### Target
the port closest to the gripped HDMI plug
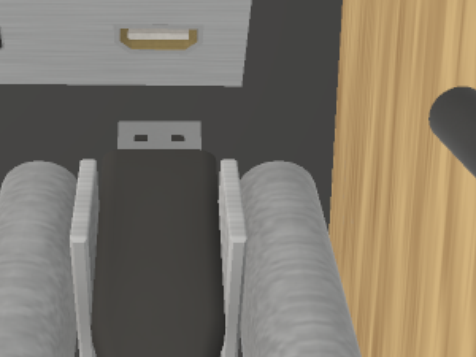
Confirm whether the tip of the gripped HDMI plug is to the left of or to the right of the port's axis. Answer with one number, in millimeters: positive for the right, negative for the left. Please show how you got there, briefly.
Tip at (159, 129), port at (158, 39)
Gap along the axis ≈ 18.2 mm
Pushed straight in, it lands at (159, 62)
Its miss has a component of 1.2 px to the right
Scale that way ≈ 5.38 px/mm
Offset = 1.2 / 5.38 = 0.2 mm
Answer: +0.2
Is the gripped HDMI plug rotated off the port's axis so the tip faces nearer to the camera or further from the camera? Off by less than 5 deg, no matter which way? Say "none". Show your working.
Tip at (159, 129)
30 mm back along its center line: (158, 270)
If it were straight, that would be at (159, 269)
The difference has a component of 0.7 px further from the camera
At about 3.99 px/mm, that's 0.7 / 3.99 = 0.2 mm
Its tail end leans asin(0.2 / 30) = 0° that way
Answer: none
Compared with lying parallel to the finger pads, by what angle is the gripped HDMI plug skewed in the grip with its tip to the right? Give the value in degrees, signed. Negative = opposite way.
0
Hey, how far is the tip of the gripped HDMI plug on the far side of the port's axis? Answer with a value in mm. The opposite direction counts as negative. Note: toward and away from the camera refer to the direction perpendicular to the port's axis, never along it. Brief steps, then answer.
Tip at (159, 129), port at (158, 39)
Gap along the axis ≈ 18.2 mm
Pushed straight in, it lands at (159, 62)
Its miss has a component of 23.6 px further from the camera
Scale that way ≈ 4.31 px/mm
Offset = 23.6 / 4.31 = 5.5 mm
Answer: +5.5
